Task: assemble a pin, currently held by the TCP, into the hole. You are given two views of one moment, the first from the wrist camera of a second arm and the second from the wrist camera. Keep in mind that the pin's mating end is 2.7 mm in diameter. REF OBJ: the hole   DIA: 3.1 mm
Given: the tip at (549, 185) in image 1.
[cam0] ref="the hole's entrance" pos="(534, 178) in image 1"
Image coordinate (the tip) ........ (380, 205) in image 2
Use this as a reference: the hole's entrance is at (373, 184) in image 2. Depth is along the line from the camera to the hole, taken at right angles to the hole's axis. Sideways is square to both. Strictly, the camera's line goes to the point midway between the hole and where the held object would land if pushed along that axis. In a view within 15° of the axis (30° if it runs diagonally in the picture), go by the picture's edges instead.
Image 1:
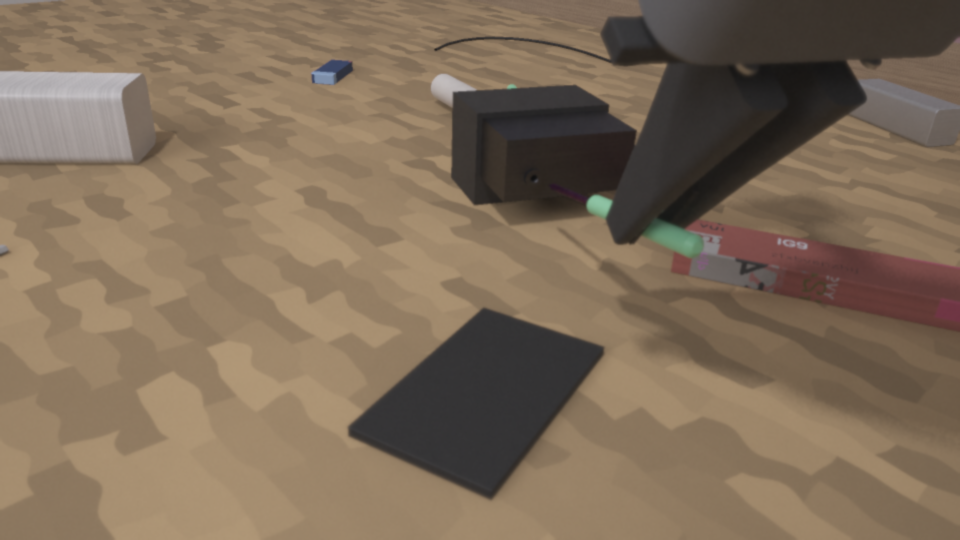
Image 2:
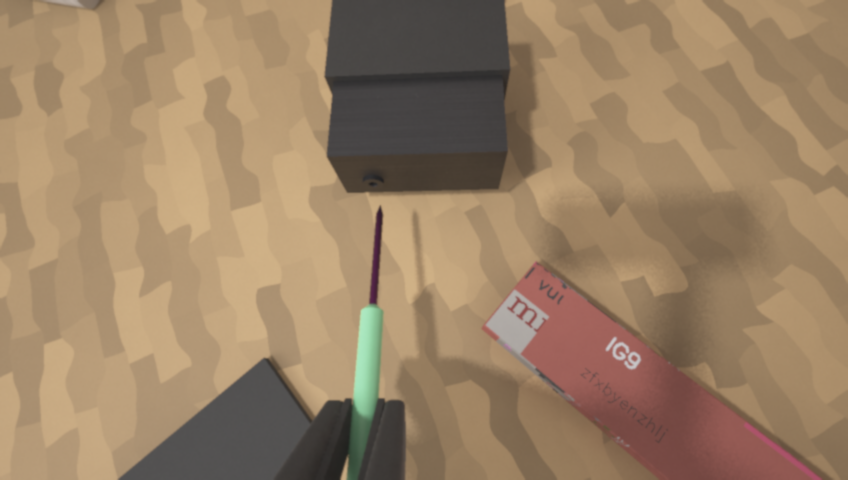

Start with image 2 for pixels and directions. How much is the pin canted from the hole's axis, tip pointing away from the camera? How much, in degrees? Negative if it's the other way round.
11

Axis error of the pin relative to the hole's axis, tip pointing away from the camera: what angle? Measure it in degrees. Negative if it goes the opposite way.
11

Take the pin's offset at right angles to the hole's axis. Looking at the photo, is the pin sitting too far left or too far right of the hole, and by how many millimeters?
Too far right, 3.0 mm

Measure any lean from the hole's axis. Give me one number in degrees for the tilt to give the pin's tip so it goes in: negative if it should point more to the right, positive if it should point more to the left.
+2°

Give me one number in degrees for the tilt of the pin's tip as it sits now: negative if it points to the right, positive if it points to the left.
-2°

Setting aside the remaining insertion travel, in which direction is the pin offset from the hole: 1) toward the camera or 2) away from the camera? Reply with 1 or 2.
1

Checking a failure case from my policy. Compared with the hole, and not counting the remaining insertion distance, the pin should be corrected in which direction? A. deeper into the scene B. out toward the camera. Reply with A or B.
A
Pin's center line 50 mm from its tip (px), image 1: (608, 210)
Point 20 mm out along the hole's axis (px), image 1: (553, 196)
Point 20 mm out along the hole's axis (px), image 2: (370, 235)
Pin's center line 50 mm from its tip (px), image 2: (370, 341)
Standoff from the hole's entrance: 8.5 mm
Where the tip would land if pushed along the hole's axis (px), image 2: (381, 184)
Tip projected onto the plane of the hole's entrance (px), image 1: (540, 177)

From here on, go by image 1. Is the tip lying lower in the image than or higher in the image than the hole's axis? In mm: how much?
Higher, 2.2 mm

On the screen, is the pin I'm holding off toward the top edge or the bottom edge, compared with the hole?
top

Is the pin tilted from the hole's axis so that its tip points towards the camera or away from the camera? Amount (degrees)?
Away, 7 deg

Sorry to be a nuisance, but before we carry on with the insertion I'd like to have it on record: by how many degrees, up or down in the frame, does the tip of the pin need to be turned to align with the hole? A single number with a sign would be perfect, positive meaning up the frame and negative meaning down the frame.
+8°

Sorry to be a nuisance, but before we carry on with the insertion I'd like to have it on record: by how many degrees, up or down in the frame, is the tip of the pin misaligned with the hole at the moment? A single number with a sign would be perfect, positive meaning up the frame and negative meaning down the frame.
-8°
